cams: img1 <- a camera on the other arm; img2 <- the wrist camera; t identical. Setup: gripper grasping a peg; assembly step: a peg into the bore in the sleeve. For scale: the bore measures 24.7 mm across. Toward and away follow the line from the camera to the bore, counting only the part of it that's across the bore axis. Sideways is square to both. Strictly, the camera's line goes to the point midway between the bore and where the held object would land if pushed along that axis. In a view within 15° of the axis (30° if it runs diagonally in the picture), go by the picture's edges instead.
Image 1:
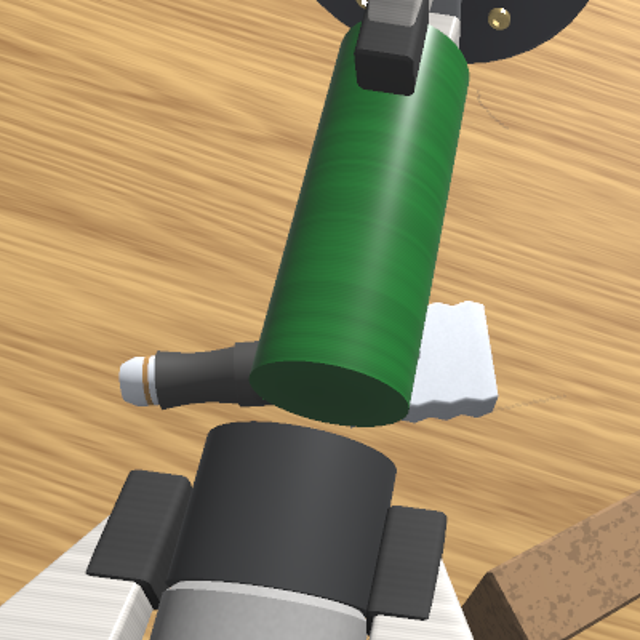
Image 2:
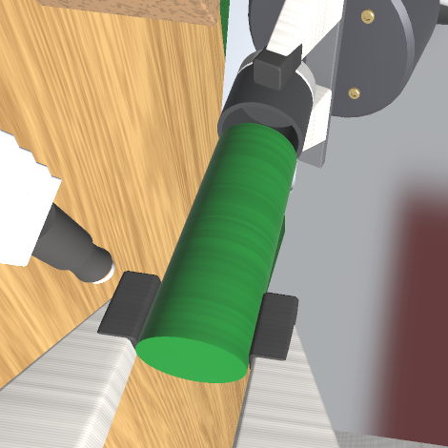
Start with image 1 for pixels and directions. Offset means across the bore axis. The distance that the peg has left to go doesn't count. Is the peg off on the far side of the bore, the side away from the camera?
No

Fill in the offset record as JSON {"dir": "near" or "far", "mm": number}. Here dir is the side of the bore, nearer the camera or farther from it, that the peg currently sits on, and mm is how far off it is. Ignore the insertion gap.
{"dir": "near", "mm": 1}

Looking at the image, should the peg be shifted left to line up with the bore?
Yes

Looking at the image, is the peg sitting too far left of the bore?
No

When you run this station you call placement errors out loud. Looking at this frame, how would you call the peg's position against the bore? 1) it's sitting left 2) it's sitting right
2
